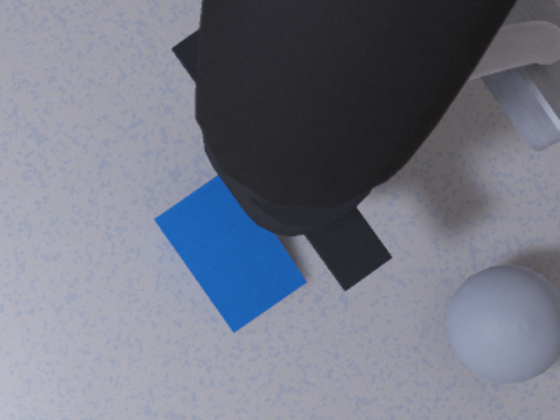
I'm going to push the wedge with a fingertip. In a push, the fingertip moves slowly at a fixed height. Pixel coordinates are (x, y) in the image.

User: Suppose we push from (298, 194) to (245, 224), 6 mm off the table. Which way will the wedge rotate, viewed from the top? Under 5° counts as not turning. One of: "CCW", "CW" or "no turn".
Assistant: no turn

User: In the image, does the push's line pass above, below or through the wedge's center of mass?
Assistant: Through it

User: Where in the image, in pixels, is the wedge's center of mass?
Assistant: (221, 237)

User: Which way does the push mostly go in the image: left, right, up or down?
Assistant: left
